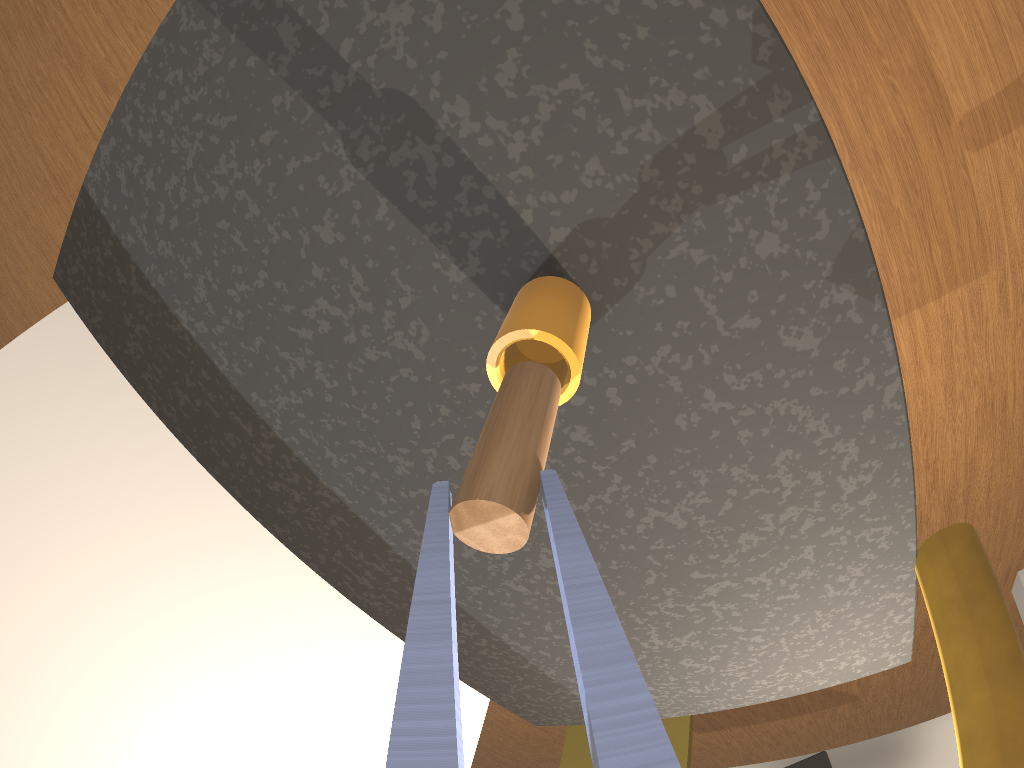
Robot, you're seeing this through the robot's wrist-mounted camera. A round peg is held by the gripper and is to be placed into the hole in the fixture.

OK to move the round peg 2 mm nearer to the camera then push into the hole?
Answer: Yes. It's already straight, so go ahead.
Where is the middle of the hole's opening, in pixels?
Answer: [532, 371]
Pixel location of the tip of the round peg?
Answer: [531, 387]
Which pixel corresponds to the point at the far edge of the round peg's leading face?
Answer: [524, 409]
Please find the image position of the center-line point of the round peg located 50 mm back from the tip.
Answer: [506, 469]
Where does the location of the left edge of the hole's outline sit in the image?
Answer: [499, 361]
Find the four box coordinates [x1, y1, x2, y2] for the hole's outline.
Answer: [498, 341, 567, 400]
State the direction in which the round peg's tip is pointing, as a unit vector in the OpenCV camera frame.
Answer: [0.21, -0.54, 0.82]
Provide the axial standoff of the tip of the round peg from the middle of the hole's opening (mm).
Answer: 8 mm
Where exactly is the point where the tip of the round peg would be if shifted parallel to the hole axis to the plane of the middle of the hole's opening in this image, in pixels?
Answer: [535, 376]
